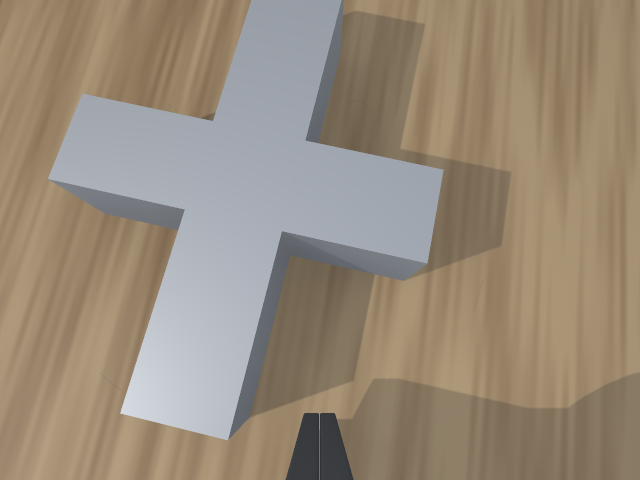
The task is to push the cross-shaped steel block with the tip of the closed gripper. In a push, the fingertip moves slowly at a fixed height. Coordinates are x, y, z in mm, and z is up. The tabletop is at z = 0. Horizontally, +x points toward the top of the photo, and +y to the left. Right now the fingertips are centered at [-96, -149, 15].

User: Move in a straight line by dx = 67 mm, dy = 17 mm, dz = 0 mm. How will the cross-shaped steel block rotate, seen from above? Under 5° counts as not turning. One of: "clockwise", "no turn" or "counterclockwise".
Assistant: no turn

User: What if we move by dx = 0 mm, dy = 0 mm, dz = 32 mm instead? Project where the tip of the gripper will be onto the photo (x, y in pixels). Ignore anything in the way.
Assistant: [321, 469]

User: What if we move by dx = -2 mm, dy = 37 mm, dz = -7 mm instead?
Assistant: [189, 437]
